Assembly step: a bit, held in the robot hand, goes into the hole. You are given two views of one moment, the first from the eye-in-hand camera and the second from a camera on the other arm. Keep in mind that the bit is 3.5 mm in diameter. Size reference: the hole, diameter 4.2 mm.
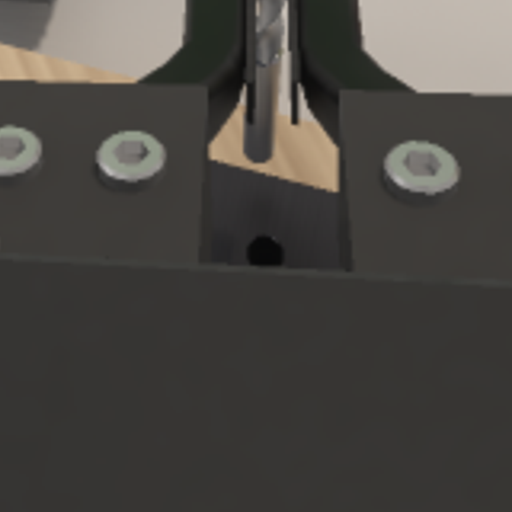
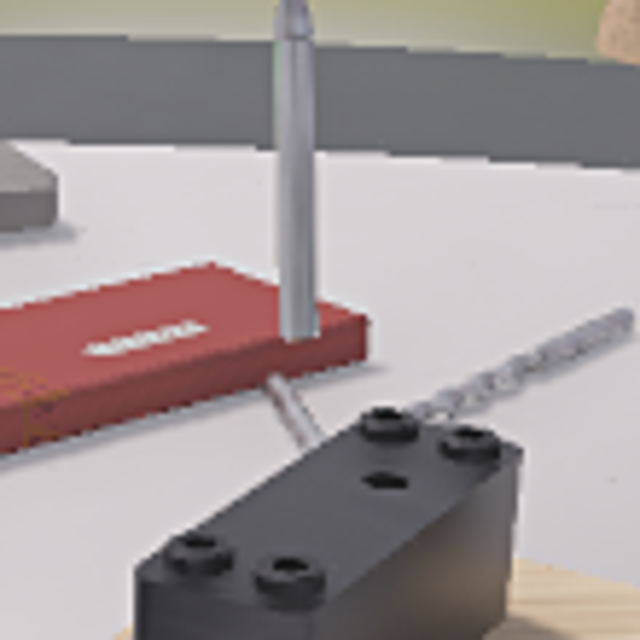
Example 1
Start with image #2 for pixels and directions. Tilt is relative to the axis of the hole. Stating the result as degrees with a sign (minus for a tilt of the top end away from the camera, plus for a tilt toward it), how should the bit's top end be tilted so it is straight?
+3°

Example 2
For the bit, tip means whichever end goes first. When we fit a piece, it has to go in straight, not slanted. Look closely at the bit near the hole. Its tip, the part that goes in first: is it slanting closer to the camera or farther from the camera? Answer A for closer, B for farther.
A

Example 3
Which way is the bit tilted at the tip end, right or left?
Right

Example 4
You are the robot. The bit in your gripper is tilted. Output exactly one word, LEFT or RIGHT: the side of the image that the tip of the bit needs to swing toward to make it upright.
LEFT

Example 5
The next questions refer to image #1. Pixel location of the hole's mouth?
[265, 254]

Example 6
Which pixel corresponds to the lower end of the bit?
[258, 149]

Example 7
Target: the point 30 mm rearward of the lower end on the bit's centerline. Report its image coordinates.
[265, 37]

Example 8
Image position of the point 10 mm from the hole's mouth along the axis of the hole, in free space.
[264, 235]

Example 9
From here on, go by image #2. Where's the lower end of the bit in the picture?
[299, 336]

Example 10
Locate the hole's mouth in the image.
[386, 480]

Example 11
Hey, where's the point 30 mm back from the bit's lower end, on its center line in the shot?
[292, 6]

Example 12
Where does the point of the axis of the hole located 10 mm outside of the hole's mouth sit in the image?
[394, 377]

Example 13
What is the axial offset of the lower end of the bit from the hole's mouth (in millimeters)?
12.9 mm

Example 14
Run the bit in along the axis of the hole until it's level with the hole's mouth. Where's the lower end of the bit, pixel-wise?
[291, 469]

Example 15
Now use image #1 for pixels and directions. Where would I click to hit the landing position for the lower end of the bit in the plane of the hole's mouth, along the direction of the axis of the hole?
[260, 179]

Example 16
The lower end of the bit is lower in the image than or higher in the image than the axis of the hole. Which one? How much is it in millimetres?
Higher, 8.8 mm

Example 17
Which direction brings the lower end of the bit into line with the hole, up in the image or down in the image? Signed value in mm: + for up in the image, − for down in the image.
-8.8
